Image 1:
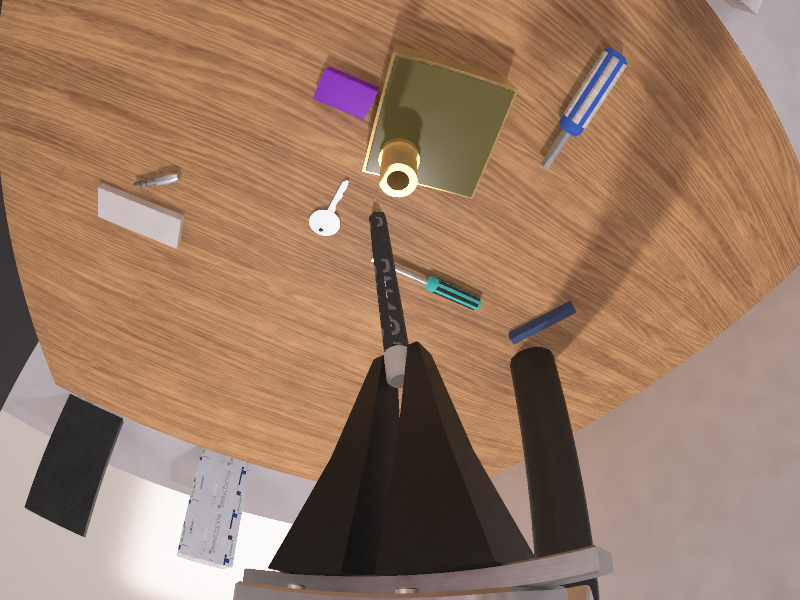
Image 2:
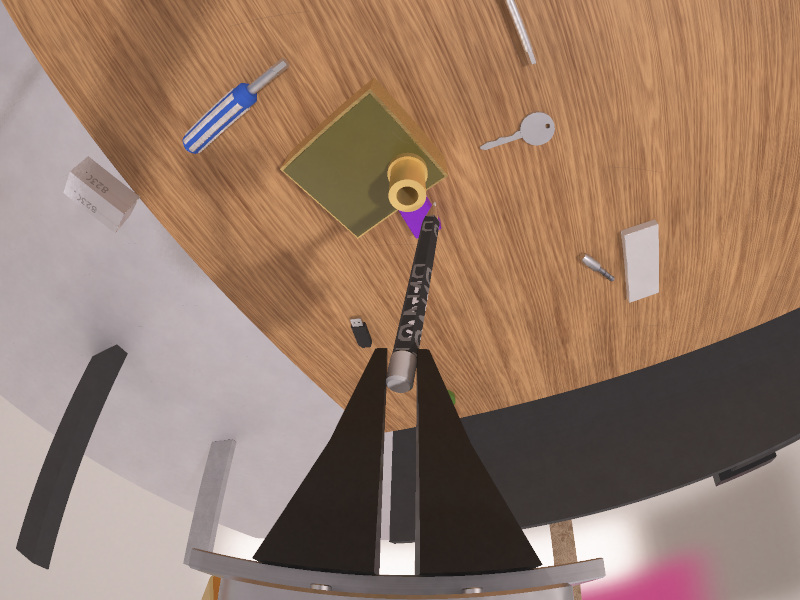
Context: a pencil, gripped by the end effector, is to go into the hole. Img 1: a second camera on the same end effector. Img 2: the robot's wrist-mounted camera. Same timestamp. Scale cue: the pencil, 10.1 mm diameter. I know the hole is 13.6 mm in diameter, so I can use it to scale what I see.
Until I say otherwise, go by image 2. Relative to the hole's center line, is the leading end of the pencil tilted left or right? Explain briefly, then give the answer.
Leading end at [434, 202]
50 mm back along its center line: [425, 249]
If it were straight, that would be at [439, 253]
The difference has a component of 13.6 px left
At about 1.98 px/mm, that's 13.6 / 1.98 = 6.9 mm
Its tail end leans asin(6.9 / 50) = 8° that way, so its leading end points right
Answer: right

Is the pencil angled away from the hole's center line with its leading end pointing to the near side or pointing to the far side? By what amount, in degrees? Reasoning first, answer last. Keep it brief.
Leading end at [434, 202]
50 mm back along its center line: [425, 249]
If it were straight, that would be at [439, 253]
The difference has a component of 3.8 px to the near side
At about 1.57 px/mm, that's 3.8 / 1.57 = 2.4 mm
Its tail end leans asin(2.4 / 50) = 3° that way, so its leading end points to the far side
Answer: far side, 3°
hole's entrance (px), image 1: [398, 180]
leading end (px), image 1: [375, 199]
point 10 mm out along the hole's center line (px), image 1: [397, 188]
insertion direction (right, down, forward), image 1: [0.02, -0.70, 0.71]
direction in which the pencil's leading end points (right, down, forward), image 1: [-0.12, -0.66, 0.74]
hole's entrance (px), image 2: [407, 196]
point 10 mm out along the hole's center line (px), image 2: [407, 204]
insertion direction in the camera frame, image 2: [0.02, -0.70, 0.71]
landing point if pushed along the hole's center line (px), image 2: [434, 197]
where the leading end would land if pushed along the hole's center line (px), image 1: [375, 193]

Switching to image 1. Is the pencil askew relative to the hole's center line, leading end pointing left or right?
left

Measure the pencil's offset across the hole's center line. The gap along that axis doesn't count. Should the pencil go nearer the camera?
Yes

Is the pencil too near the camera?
No
